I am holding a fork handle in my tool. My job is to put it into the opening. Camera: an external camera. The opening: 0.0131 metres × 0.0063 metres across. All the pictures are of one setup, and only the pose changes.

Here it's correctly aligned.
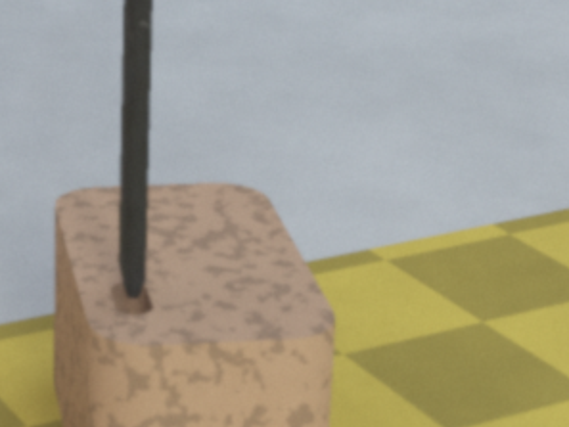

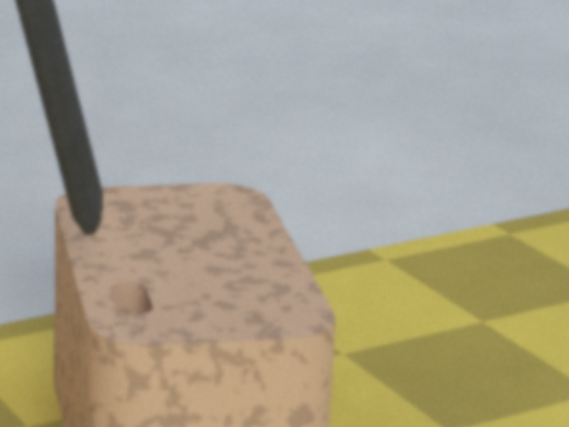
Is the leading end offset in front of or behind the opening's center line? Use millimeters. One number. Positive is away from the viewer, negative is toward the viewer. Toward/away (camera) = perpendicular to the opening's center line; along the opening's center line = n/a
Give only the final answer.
-6.5
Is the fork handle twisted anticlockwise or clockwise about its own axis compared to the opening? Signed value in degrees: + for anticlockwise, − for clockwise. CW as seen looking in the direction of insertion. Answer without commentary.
-20.7
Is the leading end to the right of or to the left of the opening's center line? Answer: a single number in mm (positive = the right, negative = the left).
-6.6
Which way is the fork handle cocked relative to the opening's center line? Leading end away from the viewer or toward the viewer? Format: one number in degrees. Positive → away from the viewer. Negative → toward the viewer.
4.0
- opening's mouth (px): (131, 298)
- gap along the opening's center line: 15.7 mm

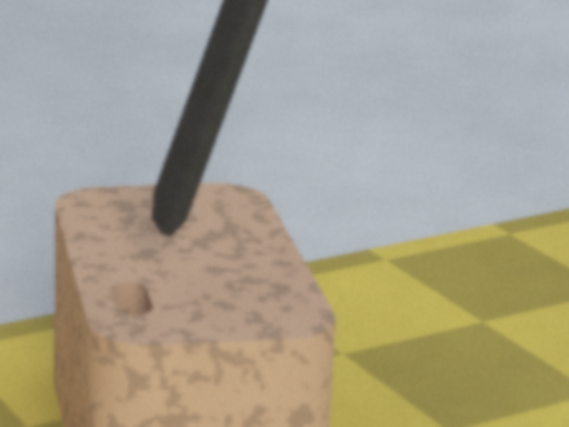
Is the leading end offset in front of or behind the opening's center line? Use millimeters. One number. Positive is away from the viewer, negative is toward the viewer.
5.2
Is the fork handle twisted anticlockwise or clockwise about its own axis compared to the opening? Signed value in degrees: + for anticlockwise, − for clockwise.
12.0
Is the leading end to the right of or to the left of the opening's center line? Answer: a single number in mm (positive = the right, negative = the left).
4.9
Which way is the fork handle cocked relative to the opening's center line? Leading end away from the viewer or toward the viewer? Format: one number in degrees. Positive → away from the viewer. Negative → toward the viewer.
1.6
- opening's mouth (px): (131, 298)
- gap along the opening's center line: 10.9 mm

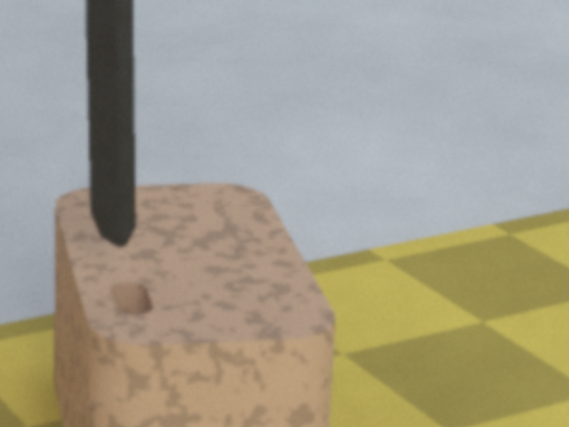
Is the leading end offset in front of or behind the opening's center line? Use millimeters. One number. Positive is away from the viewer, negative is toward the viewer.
3.4
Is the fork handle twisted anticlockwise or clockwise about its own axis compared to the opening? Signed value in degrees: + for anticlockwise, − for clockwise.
29.5
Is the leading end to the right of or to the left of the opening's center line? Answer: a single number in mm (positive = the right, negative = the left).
-3.3
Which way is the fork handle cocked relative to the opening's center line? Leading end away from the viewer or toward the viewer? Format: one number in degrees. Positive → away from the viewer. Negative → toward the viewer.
5.9
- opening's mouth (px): (131, 298)
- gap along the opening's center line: 9.1 mm

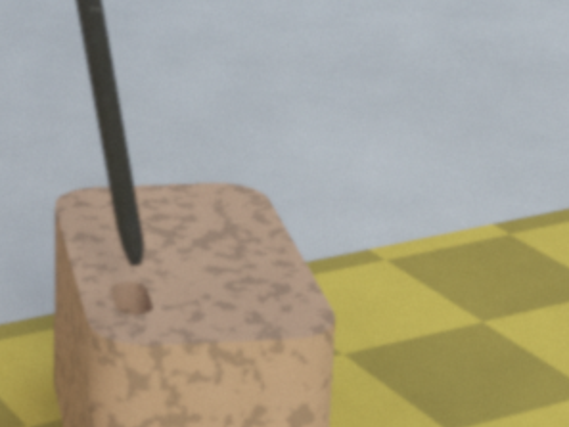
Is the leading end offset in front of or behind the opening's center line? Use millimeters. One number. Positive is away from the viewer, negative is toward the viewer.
-0.5
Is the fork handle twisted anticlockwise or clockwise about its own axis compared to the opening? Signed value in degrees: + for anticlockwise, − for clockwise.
0.0
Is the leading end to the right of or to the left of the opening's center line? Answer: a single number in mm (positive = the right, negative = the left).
0.3
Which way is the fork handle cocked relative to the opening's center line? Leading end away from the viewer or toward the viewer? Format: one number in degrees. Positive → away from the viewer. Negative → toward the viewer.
9.1
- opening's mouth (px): (131, 298)
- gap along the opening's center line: 7.9 mm

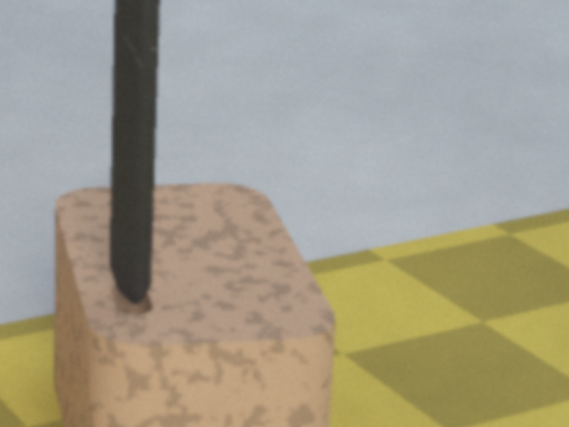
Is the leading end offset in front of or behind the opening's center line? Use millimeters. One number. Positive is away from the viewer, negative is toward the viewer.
0.0
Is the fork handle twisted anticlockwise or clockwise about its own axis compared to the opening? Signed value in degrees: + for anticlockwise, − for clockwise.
22.3
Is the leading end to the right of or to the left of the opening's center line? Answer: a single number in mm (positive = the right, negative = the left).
-0.3
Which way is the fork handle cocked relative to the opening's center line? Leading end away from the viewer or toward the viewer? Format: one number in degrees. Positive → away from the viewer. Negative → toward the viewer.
9.0
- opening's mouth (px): (131, 298)
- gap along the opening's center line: 0.6 mm

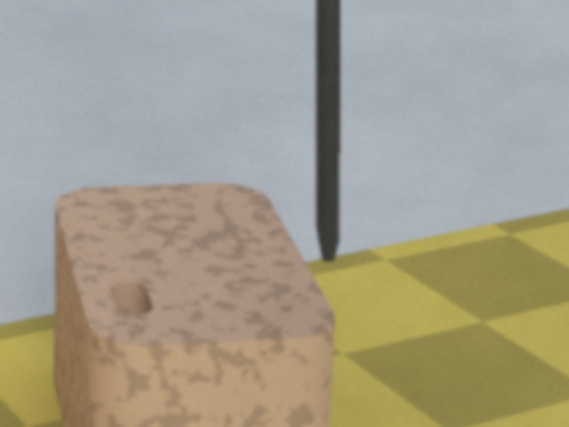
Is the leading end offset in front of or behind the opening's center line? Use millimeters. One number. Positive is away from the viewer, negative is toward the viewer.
7.6
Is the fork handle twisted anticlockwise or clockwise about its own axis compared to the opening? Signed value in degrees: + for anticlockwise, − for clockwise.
-10.4
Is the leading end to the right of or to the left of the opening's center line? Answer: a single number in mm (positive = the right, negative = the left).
32.9
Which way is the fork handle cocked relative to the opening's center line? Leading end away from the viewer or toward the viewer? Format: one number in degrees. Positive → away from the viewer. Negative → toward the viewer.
-1.8
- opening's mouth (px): (131, 298)
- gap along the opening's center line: 6.3 mm

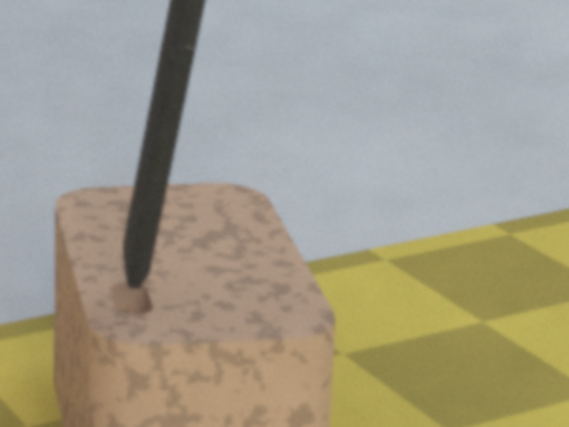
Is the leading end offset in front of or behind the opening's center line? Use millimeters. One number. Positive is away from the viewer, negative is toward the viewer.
0.1
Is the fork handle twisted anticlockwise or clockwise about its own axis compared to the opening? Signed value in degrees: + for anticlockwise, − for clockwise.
1.0
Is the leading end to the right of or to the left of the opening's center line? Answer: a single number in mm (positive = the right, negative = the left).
0.0
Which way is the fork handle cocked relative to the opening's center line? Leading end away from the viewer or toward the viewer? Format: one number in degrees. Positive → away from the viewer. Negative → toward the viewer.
12.5
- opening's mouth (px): (131, 298)
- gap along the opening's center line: 3.7 mm
